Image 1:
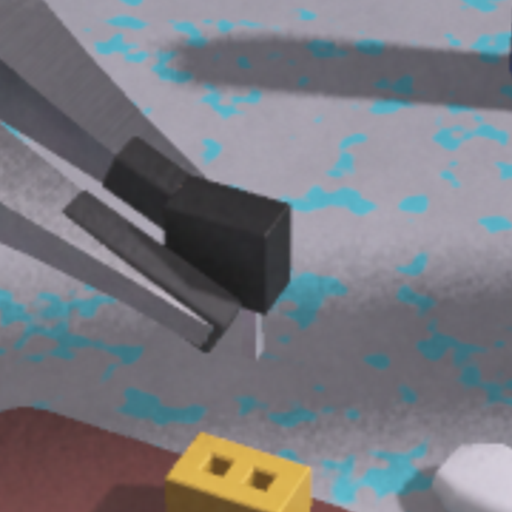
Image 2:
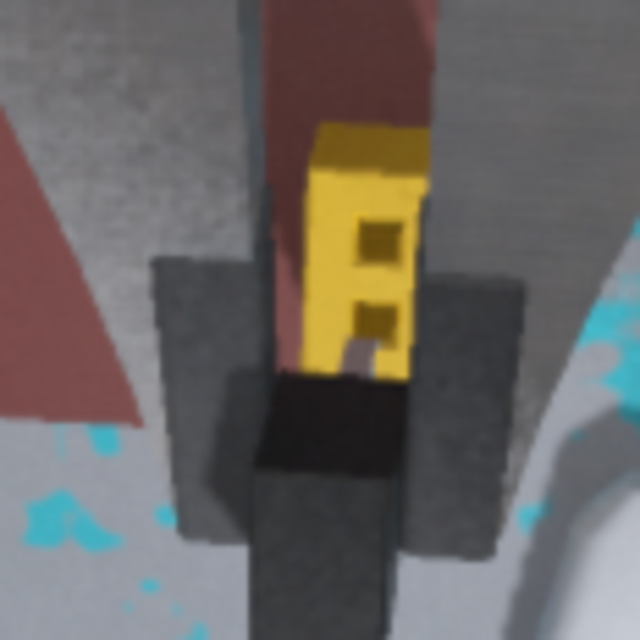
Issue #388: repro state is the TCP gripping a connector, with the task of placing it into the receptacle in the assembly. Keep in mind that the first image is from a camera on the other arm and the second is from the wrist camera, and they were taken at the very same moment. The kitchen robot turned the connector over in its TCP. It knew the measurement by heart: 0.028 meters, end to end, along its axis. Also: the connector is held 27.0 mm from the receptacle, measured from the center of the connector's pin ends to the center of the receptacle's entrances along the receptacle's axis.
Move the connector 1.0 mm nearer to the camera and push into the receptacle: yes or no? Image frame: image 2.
No. That move goes the wrong way. Tilt the connector's back end 2° to the right, pivoting on its tip. Move the connector 1.0 mm further from the camera. Then push it straight in.
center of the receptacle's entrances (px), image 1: (238, 471)
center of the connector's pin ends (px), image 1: (229, 346)
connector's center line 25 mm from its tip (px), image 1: (227, 221)
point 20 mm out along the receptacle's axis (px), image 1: (236, 381)
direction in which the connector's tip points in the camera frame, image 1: [0.00, 0.72, 0.70]
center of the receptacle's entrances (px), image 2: (376, 283)
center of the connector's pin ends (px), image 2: (358, 399)
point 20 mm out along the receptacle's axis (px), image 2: (363, 375)
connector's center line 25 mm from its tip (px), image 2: (322, 566)
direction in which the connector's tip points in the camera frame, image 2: [0.07, -0.50, 0.86]
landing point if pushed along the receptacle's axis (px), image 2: (376, 272)
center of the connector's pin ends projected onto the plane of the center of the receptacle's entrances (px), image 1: (232, 469)
